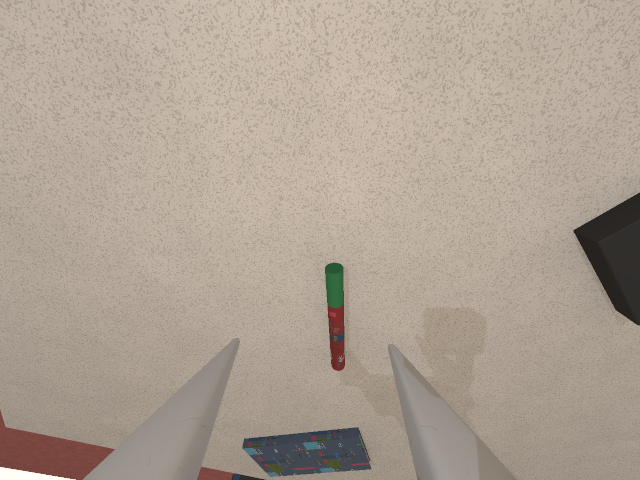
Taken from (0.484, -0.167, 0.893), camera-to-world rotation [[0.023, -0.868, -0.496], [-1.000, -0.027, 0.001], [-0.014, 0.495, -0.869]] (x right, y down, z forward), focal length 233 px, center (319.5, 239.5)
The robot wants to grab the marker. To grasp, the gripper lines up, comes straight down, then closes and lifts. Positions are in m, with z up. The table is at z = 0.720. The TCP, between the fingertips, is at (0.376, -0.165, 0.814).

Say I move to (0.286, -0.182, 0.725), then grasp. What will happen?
It's held firmly, and lifts cleanly.
